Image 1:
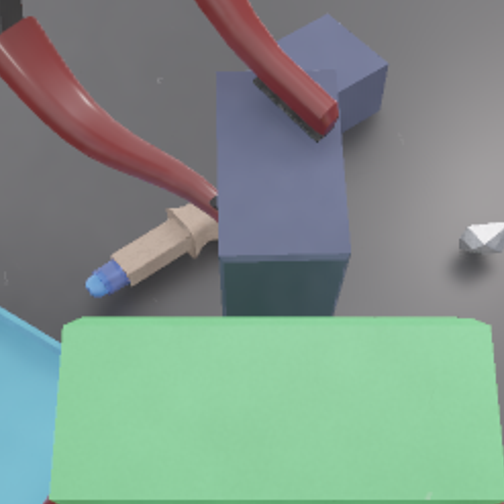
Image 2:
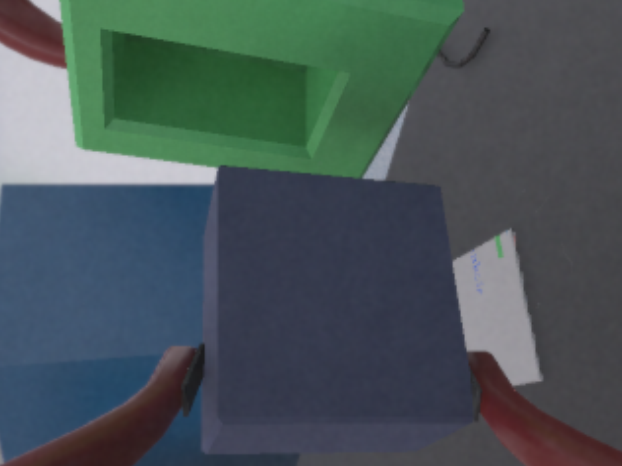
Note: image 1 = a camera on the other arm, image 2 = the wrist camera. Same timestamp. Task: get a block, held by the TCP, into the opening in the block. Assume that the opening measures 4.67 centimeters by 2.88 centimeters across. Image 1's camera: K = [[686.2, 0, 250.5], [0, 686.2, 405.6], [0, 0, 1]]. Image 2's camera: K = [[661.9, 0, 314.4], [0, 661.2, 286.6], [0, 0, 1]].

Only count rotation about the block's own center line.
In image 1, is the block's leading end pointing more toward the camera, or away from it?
Toward
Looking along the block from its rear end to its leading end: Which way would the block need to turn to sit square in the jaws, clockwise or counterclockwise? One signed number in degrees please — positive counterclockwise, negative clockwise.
14
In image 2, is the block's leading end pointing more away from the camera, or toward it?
Away
